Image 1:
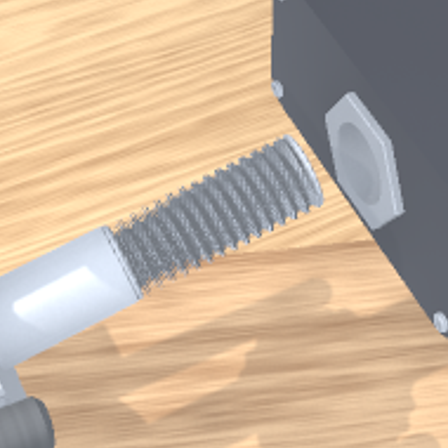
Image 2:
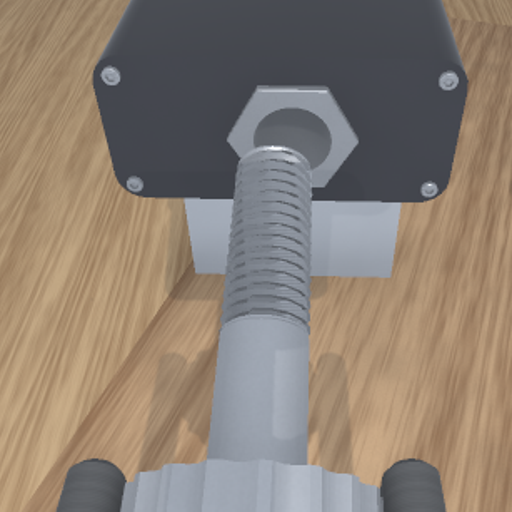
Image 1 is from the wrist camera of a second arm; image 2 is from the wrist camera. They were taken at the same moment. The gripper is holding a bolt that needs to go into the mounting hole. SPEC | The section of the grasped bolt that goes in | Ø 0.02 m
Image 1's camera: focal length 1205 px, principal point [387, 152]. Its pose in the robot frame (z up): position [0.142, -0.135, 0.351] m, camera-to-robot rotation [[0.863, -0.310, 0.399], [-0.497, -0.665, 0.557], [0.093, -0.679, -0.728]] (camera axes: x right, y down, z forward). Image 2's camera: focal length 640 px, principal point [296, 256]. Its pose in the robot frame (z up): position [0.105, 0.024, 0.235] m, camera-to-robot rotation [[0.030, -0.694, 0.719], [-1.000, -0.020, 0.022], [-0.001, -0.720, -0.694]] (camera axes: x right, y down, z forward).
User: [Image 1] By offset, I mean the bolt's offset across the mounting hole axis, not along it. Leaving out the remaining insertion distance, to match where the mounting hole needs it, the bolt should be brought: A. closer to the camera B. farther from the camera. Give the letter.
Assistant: A
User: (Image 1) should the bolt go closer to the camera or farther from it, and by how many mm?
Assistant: closer to the camera, 2.8 mm
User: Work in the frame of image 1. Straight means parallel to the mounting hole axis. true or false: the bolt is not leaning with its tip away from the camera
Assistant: true
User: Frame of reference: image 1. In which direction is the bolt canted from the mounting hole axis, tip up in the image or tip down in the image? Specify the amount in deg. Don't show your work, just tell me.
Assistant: up, 7°
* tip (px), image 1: [305, 169]
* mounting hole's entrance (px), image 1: [358, 163]
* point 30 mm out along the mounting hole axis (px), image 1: [246, 204]
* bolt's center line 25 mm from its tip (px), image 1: [212, 216]
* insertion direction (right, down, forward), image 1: [0.86, -0.31, 0.40]
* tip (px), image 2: [274, 169]
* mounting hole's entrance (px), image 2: [292, 142]
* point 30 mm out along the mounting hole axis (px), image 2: [288, 213]
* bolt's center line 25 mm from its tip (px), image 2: [269, 249]
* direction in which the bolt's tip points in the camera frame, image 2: [0.03, -0.83, 0.56]
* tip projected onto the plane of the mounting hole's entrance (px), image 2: [277, 142]
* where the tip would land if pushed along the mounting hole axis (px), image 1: [350, 153]
